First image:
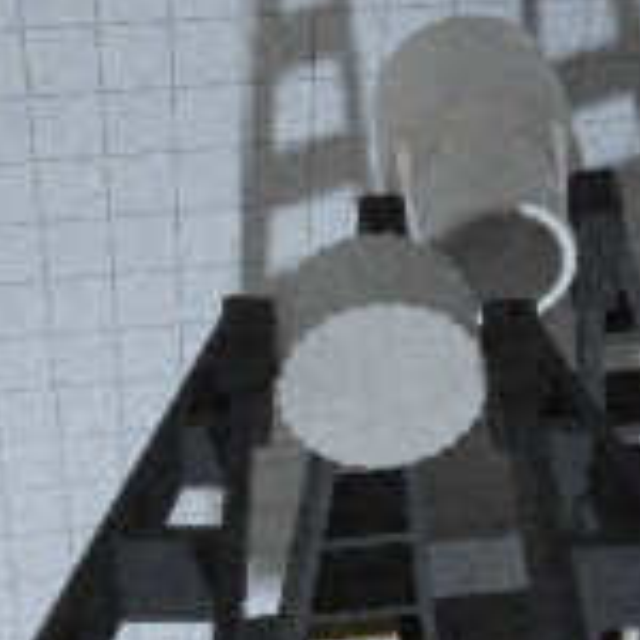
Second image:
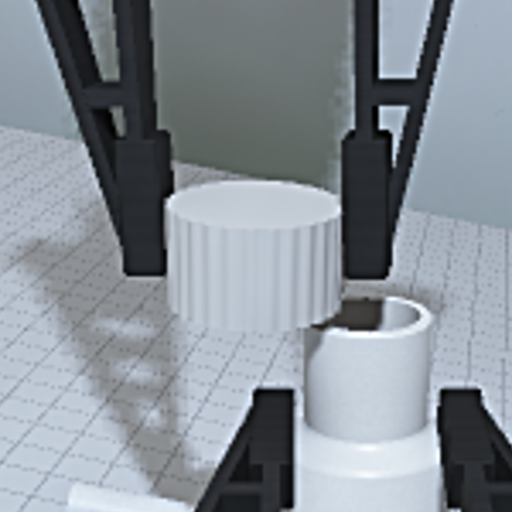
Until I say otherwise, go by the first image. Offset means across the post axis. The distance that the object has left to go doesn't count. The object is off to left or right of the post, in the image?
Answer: Left
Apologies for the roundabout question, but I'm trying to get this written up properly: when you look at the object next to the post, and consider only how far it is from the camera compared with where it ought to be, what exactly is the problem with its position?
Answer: It's too far from the camera
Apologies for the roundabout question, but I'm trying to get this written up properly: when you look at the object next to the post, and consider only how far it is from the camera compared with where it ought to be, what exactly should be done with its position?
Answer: Move it closer to the camera
